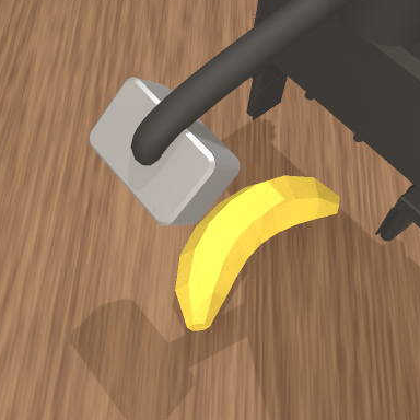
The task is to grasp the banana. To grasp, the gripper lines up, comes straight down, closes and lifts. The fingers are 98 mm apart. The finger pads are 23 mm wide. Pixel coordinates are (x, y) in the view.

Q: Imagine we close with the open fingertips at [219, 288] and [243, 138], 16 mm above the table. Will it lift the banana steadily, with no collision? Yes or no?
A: No
